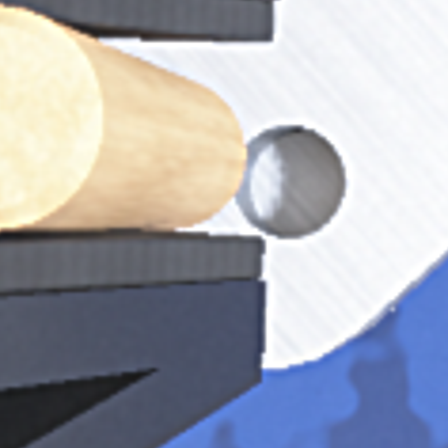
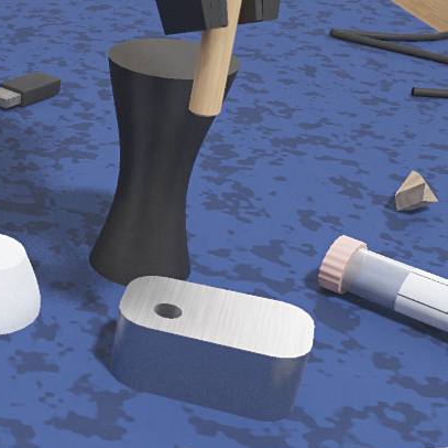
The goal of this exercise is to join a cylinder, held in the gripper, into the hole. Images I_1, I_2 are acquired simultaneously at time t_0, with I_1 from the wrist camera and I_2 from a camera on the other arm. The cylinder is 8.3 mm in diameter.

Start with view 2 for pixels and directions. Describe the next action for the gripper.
It's lined up and straight, so slide it straight in.
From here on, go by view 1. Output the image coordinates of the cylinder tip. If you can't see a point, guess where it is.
(171, 154)
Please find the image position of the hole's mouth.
(289, 181)
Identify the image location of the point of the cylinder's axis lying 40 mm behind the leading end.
(37, 126)
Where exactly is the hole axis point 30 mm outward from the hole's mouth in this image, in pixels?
(248, 171)
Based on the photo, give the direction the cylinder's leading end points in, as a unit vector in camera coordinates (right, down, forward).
[0.11, -0.01, 0.99]
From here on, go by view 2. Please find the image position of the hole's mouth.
(168, 310)
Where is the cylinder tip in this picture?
(204, 112)
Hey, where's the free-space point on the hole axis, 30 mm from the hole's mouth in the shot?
(184, 224)
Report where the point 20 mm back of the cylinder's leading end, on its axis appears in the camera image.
(217, 38)
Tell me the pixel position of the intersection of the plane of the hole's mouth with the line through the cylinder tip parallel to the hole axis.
(166, 309)
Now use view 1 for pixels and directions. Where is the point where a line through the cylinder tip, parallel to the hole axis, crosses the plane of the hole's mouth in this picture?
(281, 181)
